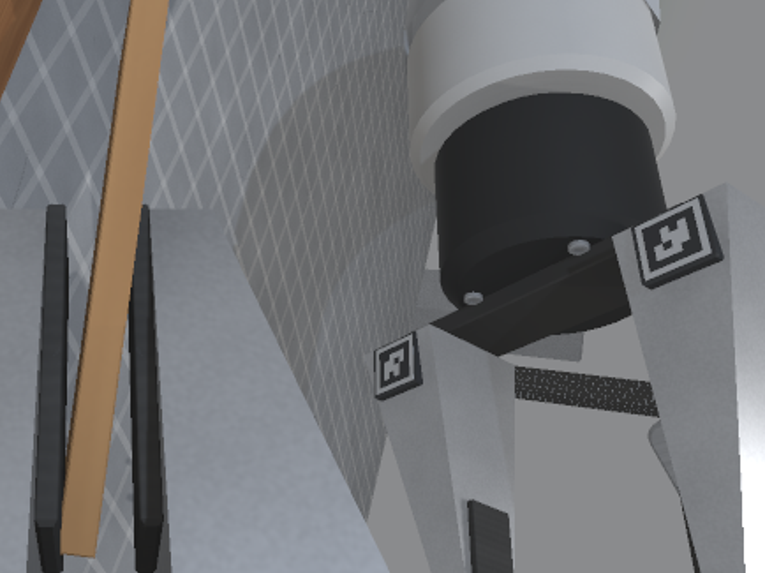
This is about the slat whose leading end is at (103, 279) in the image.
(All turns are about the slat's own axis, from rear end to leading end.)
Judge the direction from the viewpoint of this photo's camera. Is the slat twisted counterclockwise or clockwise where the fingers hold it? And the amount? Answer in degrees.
Clockwise, 7.9°
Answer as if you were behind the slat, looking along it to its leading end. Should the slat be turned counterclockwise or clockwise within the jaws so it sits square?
Counterclockwise
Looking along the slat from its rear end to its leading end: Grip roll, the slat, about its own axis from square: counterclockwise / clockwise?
Clockwise
